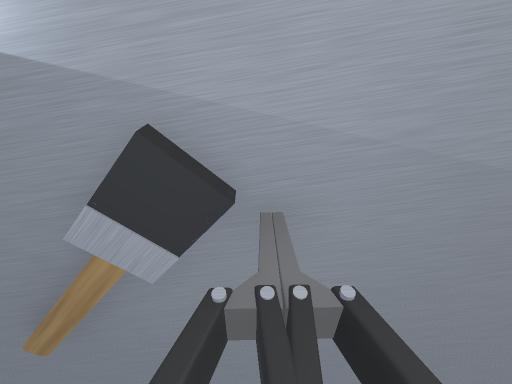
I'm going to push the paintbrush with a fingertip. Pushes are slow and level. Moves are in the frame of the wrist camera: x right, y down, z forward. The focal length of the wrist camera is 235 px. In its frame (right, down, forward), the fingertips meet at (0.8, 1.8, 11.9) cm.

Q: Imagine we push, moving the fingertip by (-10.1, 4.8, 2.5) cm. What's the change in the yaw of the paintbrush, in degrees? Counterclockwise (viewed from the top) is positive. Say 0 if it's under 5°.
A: 0

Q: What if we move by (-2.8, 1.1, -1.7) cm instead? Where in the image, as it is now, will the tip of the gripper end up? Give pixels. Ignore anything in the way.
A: (209, 257)

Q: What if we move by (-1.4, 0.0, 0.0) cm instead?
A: (243, 227)
